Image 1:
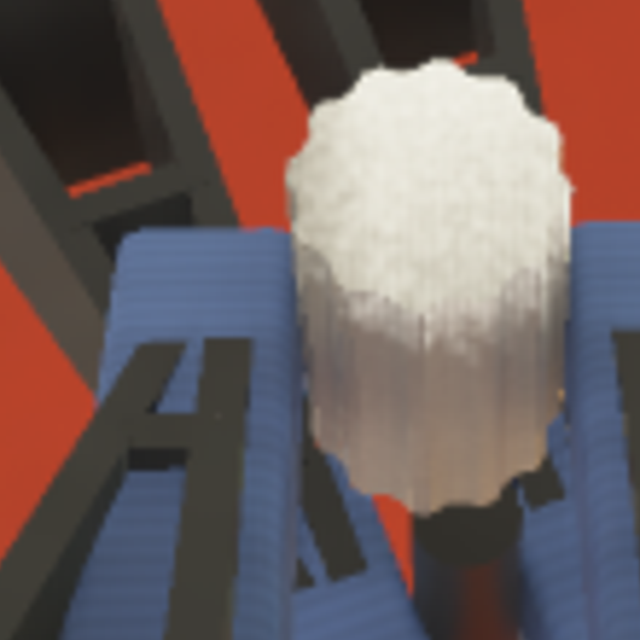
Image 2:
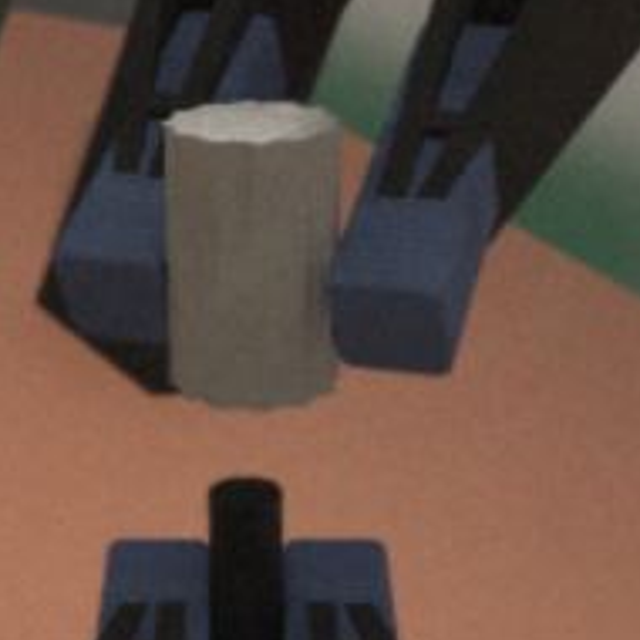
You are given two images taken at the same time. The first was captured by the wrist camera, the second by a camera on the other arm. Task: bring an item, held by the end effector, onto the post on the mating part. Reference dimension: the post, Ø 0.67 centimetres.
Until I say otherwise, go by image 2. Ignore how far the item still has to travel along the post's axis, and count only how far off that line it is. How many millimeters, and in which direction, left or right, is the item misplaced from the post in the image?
1.0 mm, right
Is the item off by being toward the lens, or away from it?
Toward the lens, 2.3 mm.
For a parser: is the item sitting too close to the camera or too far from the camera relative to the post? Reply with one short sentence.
It is too close to the camera.
